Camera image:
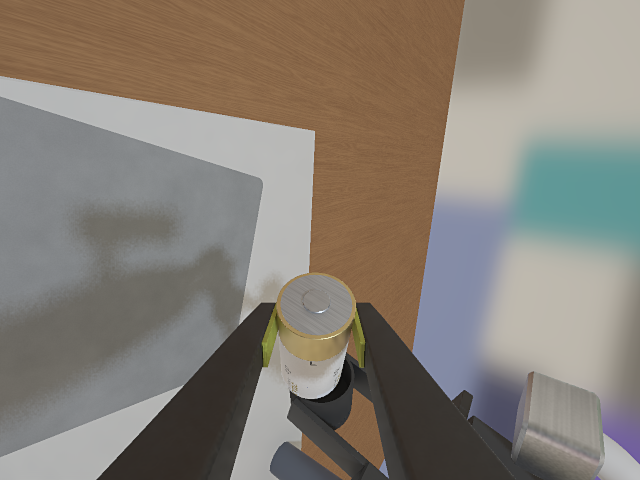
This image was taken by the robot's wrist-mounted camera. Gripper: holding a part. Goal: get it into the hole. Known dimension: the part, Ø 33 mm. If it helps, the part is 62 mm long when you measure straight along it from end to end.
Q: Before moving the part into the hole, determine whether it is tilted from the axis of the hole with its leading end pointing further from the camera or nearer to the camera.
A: further
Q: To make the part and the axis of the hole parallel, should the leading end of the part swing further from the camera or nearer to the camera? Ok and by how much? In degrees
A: nearer, 11°
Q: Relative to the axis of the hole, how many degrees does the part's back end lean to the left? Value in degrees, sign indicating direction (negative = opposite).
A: -3
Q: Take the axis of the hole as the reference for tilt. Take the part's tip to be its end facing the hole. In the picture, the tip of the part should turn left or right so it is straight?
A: right
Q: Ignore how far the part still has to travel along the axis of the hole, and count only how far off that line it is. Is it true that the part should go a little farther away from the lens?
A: No
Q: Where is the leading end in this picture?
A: [311, 367]
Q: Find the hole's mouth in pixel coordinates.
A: [321, 373]
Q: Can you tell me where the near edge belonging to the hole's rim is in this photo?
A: [322, 402]
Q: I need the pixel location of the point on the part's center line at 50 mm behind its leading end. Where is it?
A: [315, 317]
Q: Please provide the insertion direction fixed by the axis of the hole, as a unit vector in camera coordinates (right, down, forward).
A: [0.00, 0.85, 0.53]
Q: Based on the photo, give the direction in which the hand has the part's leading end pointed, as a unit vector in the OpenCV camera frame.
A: [-0.06, 0.73, 0.68]
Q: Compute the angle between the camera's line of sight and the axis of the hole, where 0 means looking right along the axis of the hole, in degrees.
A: 34°
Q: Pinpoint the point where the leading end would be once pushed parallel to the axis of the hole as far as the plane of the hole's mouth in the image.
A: [311, 371]
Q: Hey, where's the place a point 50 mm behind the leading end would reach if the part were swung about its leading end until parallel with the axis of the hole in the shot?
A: [309, 299]
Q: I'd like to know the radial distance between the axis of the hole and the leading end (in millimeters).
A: 5.7 mm
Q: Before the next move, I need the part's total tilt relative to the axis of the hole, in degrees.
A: 12°
